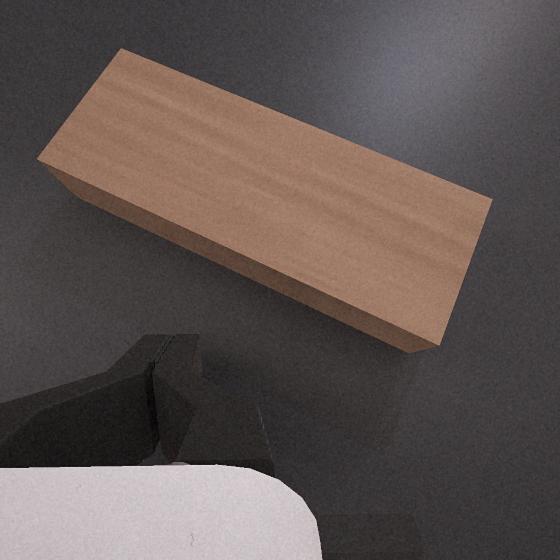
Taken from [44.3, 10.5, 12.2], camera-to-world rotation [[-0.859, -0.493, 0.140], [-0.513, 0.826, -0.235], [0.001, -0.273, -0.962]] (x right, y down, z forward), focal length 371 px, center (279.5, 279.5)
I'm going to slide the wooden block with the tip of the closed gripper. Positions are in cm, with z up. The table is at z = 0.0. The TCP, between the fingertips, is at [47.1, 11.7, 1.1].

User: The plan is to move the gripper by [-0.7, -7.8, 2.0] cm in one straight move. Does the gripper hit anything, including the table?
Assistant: Yes.

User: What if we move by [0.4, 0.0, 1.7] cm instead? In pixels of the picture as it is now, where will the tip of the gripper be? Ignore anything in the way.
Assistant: [145, 361]

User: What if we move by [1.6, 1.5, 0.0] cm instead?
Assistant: [100, 386]
